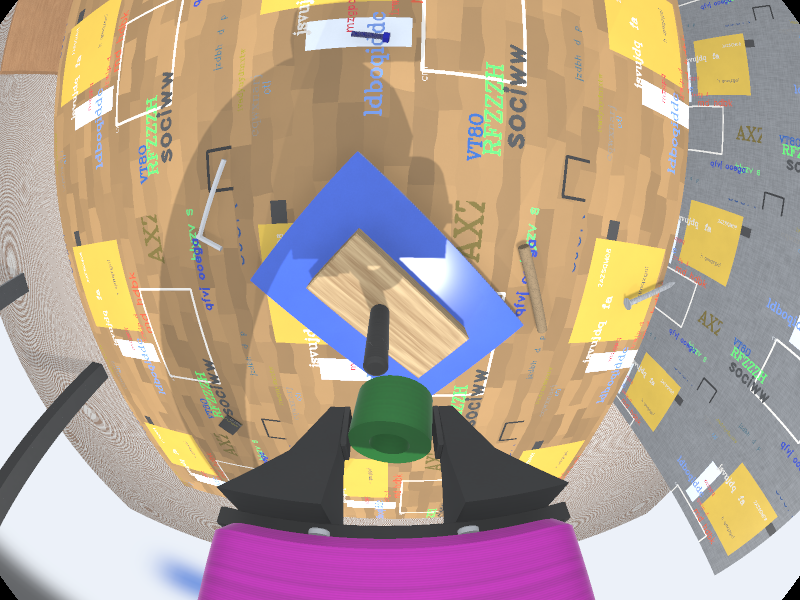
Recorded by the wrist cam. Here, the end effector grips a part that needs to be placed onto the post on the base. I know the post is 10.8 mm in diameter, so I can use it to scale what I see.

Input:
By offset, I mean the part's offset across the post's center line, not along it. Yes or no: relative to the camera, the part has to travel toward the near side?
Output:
No
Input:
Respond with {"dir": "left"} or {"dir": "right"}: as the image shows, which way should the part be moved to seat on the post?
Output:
{"dir": "left"}
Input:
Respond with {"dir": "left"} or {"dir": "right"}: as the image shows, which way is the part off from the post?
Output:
{"dir": "right"}
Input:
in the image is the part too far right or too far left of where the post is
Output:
too far right
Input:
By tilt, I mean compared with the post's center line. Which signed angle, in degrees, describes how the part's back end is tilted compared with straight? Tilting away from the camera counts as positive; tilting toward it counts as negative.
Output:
+7°
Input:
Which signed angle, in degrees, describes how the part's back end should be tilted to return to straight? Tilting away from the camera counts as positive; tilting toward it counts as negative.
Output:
-7°
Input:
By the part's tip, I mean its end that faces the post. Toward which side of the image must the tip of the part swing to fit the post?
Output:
Left
